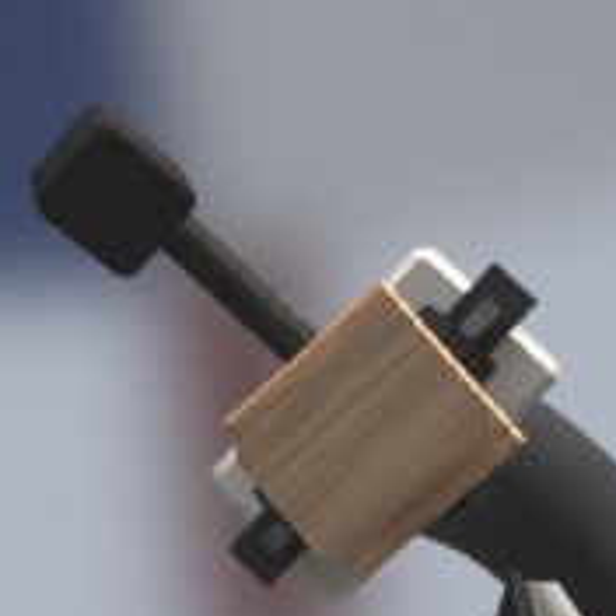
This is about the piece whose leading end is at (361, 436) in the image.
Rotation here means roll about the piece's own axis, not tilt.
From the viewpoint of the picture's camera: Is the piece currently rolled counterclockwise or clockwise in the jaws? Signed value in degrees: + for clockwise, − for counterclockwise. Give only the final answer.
6
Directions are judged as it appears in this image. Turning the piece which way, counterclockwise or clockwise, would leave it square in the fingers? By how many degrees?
6° counterclockwise
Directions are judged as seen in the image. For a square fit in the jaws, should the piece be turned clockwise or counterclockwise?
Counterclockwise
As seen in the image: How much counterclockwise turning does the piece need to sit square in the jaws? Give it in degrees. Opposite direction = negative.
6
